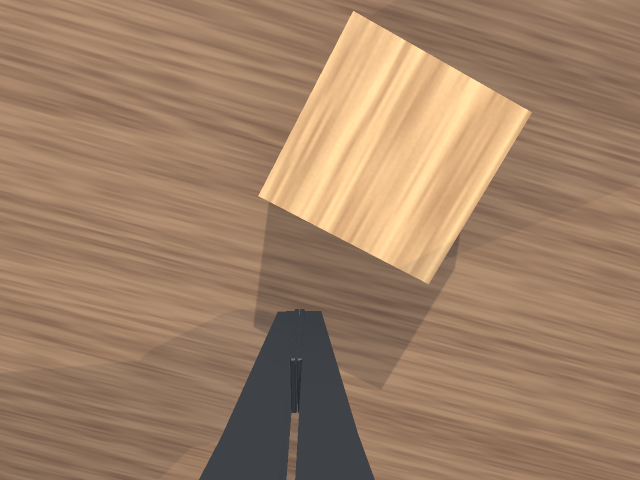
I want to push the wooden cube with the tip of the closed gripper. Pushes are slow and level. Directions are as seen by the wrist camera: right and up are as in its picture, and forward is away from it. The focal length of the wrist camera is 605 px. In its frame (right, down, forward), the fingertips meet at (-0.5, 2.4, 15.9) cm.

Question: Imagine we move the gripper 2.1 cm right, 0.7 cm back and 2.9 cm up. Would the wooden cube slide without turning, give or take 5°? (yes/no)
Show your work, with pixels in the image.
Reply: The push goes from (300, 332) to (383, 222).
In the image, it goes mostly up.
The center of mass is at (382, 146).
The push's line passes right of the center of mass.
Pushing up, right of the center of mass, turns it counterclockwise.
Answer: no

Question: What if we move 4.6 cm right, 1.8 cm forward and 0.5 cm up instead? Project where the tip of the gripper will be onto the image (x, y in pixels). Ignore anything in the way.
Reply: (460, 307)

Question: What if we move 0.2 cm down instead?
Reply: (300, 341)

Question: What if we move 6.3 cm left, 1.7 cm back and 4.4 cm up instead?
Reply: (31, 155)

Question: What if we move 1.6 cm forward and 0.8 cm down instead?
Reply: (301, 351)
